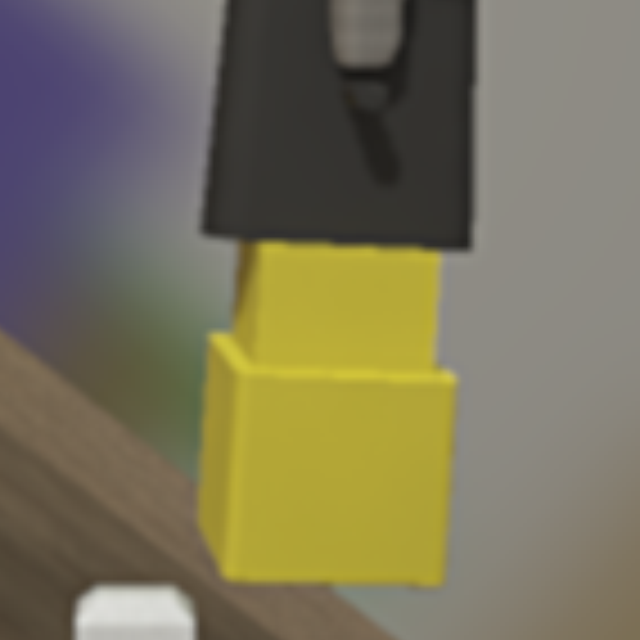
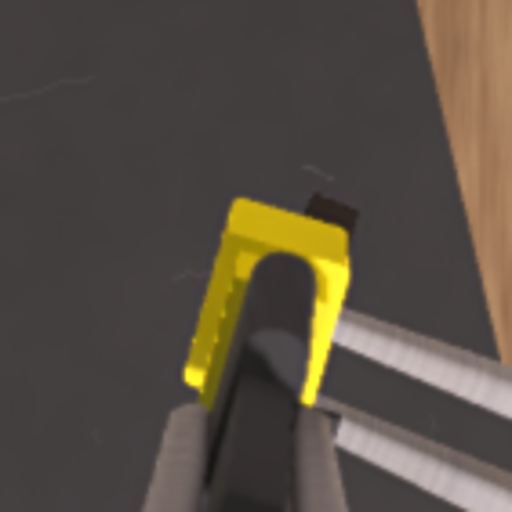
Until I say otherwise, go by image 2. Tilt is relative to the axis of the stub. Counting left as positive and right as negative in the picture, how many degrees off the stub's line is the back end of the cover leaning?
-5°
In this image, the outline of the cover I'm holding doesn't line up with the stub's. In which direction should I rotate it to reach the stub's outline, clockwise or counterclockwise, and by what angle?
Clockwise, 7°.
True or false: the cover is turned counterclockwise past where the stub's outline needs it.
True
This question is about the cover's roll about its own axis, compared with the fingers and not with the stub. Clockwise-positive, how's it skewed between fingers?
+14°
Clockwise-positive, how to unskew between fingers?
-14°
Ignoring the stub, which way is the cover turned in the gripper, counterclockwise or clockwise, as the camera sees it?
It's turned clockwise in the gripper.
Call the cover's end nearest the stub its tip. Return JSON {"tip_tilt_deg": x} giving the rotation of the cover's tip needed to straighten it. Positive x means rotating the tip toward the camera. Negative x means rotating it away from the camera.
{"tip_tilt_deg": 4}
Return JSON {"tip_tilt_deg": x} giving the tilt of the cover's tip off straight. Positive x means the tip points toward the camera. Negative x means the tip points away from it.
{"tip_tilt_deg": -4}
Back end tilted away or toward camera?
toward
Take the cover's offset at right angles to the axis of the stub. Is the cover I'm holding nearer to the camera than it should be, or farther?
It's nearer than it should be.
